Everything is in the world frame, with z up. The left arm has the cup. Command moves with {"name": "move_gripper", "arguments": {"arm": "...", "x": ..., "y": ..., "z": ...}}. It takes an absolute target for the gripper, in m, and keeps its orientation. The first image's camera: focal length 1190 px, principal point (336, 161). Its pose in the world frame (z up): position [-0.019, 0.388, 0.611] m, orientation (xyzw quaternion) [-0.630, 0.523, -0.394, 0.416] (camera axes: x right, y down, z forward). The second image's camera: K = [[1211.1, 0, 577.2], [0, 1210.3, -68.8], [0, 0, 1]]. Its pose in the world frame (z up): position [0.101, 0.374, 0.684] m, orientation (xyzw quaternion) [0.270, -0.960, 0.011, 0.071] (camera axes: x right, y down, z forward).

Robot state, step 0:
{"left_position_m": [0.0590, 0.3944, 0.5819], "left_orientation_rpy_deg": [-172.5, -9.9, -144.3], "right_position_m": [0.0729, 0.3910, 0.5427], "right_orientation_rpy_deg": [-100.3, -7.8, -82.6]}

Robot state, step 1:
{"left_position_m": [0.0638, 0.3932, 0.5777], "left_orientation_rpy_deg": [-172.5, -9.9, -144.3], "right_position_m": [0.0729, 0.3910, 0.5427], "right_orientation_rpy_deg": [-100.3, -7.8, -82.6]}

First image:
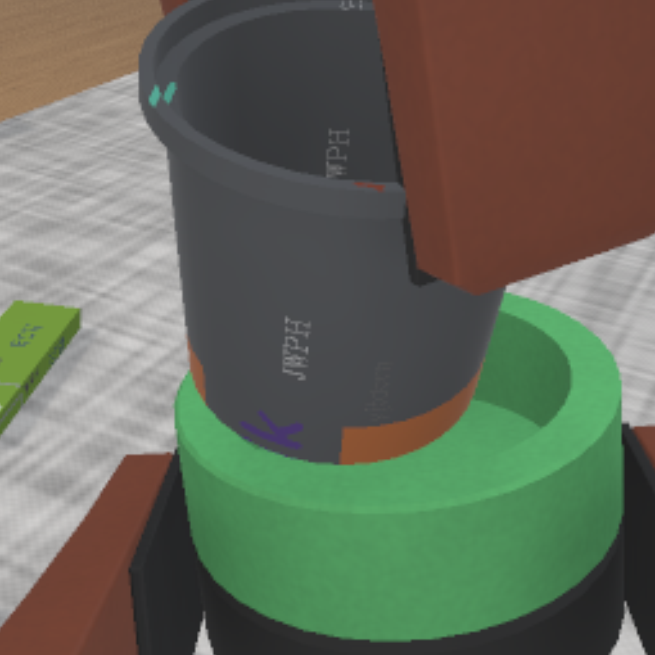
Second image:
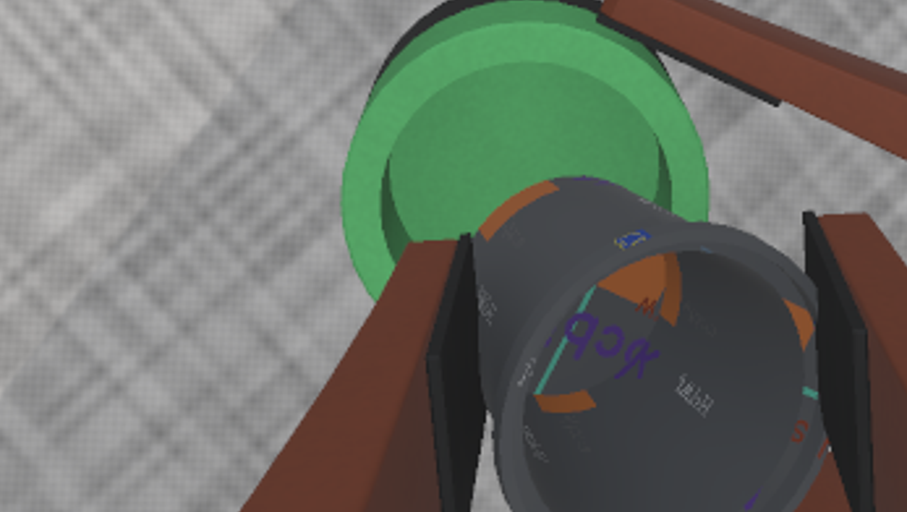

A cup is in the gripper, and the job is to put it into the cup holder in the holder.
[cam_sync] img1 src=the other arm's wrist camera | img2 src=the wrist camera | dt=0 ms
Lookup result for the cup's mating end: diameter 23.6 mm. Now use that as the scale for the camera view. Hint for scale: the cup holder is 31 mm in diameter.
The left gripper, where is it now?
[0.0638, 0.3932, 0.5777]

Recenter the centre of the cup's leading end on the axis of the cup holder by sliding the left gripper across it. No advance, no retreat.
{"name": "move_gripper", "arguments": {"arm": "left", "x": 0.0706, "y": 0.3894, "z": 0.5783}}

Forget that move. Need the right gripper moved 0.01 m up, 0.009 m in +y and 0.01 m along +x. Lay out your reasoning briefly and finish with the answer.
Now at [0.0729, 0.3910, 0.5427]
Move by [0.0100, 0.0090, 0.0100]
x: 0.0729 + 0.0100 = 0.0829
y: 0.3910 + 0.0090 = 0.4000
z: 0.5427 + 0.0100 = 0.5527
So: {"name": "move_gripper", "arguments": {"arm": "right", "x": 0.0829, "y": 0.4000, "z": 0.5527}}
